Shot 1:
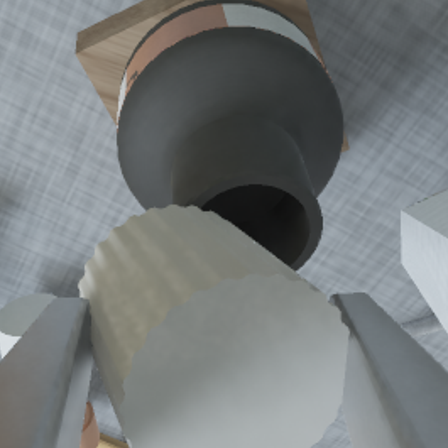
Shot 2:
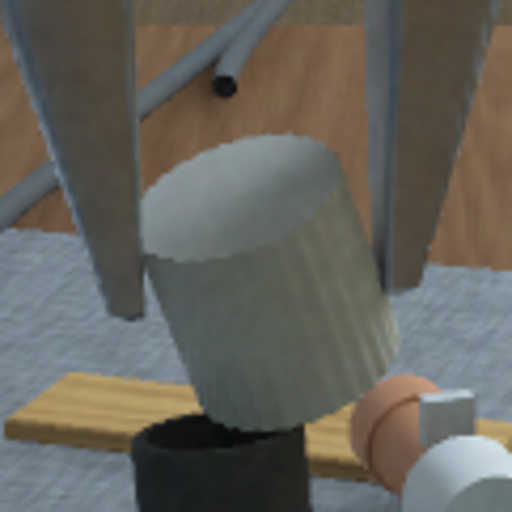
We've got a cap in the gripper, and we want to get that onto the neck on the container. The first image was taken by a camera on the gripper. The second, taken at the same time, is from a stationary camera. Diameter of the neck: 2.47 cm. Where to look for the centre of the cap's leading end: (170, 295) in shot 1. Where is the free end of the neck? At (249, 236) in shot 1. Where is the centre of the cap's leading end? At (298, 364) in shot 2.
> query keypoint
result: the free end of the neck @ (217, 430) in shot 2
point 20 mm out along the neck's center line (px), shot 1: (266, 322)
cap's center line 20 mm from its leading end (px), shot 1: (213, 351)
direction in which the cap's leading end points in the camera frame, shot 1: [-0.31, -0.38, 0.87]
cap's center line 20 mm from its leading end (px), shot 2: (257, 254)
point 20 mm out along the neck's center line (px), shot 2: (204, 294)
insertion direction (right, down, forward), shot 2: [0.06, 0.98, 0.18]
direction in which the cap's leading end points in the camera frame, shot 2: [0.21, 0.82, 0.53]
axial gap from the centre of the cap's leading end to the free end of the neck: 0.63 cm
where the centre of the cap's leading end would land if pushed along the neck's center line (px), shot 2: (302, 406)
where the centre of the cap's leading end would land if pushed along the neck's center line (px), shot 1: (169, 270)

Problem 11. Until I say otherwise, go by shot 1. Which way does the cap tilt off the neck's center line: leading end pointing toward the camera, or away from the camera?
away

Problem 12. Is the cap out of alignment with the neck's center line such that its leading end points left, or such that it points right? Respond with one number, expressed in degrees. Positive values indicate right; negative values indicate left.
-18

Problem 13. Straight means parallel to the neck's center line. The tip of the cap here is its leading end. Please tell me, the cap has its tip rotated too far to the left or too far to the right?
Too far to the left.

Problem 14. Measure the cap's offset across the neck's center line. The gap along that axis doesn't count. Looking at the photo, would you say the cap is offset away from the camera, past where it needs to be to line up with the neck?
Yes

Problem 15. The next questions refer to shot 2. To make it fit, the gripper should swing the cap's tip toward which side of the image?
Left

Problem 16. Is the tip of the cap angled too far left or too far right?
Too far right

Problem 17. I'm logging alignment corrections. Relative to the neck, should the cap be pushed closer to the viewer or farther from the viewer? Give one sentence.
It should be pushed closer to the viewer.

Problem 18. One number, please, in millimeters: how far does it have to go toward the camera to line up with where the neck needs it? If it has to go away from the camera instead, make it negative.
+8.6 mm

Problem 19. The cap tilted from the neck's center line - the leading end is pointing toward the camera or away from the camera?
away

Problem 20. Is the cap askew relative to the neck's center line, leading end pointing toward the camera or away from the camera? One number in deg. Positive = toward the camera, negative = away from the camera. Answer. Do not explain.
-20
